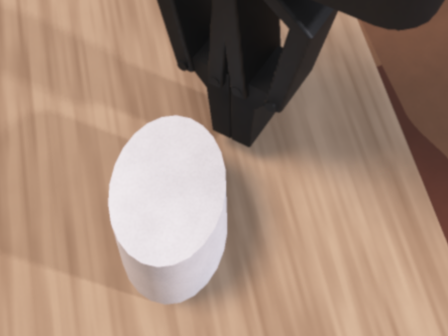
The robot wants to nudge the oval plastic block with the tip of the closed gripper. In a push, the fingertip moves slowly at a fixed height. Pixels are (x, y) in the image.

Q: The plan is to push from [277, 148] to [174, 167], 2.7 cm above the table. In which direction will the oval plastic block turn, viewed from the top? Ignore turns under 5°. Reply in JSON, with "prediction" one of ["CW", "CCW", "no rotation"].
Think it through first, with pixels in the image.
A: In the image, it goes mostly left.
The center of mass is at [170, 208]. Projected to the push's height, it's at [168, 194].
The push's line passes above the center of mass.
Pushing left, above the center of mass, turns it counterclockwise.
Answer: {"prediction": "CCW"}
